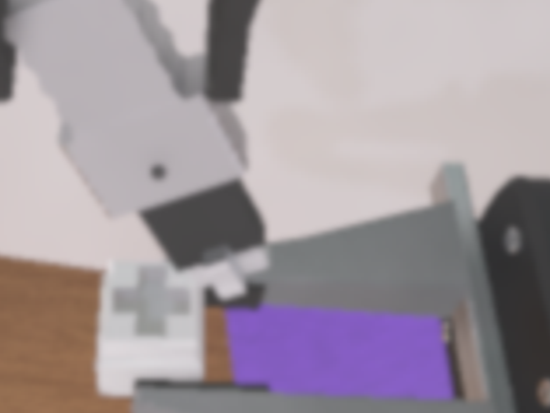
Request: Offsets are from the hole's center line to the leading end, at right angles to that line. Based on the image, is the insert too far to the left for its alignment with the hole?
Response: No
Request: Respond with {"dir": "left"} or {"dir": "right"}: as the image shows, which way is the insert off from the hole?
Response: {"dir": "right"}
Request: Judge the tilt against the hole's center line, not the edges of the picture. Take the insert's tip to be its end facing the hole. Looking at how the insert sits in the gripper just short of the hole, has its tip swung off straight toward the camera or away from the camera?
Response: Its tip has swung 14° toward the camera.
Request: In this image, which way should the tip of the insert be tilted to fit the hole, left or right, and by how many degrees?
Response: Left, 27 degrees
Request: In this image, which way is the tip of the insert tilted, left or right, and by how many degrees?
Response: Right, 27 degrees
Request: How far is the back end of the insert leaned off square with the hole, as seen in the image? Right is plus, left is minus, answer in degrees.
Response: -27°
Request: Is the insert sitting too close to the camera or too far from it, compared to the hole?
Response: Too far
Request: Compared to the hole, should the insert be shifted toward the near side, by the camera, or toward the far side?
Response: Toward the near side, 1.3 mm.
